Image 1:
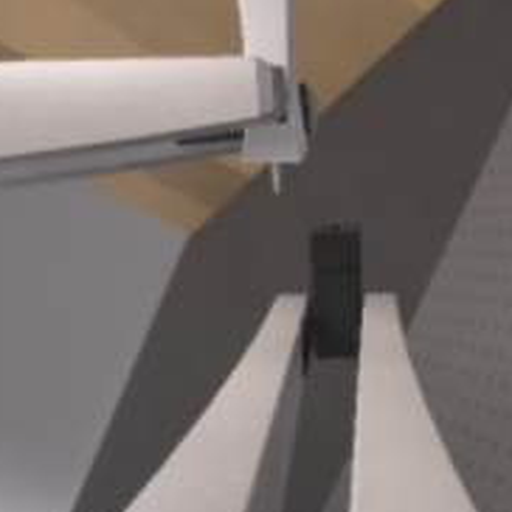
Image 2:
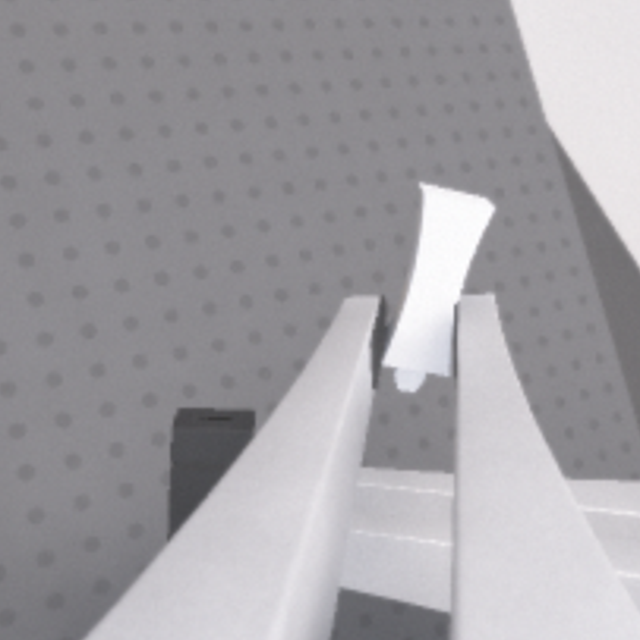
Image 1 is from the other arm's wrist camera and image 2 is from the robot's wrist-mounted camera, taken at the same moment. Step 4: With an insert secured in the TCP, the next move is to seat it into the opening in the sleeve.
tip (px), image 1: [278, 191]
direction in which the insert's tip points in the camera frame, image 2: [-0.26, 0.94, 0.23]
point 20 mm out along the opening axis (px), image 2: [220, 308]
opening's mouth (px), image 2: [214, 418]
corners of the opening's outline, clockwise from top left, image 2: [198, 416], [231, 417], [231, 420], [197, 419]
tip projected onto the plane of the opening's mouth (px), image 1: [280, 253]
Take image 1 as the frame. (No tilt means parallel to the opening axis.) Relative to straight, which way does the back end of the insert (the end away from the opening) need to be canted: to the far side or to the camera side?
Far side
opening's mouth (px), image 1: [335, 227]
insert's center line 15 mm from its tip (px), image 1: [272, 86]
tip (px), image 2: [405, 390]
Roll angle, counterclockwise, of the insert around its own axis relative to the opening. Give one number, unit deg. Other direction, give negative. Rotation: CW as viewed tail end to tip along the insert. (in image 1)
0.0
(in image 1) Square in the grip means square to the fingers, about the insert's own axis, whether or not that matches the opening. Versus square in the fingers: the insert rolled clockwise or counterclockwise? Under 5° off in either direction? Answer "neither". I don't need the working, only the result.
counterclockwise
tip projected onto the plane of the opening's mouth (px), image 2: [400, 439]
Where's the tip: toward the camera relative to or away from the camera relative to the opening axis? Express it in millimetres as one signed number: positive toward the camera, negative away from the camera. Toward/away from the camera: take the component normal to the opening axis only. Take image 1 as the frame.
+30.7
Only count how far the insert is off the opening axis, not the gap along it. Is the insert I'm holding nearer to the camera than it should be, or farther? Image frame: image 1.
It's nearer than it should be.
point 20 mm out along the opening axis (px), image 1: [332, 117]
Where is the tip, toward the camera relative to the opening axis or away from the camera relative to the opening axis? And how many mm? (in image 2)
toward, 5.0 mm
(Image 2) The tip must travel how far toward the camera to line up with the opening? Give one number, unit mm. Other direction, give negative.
-5.0
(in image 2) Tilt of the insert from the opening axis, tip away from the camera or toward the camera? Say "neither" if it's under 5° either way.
neither
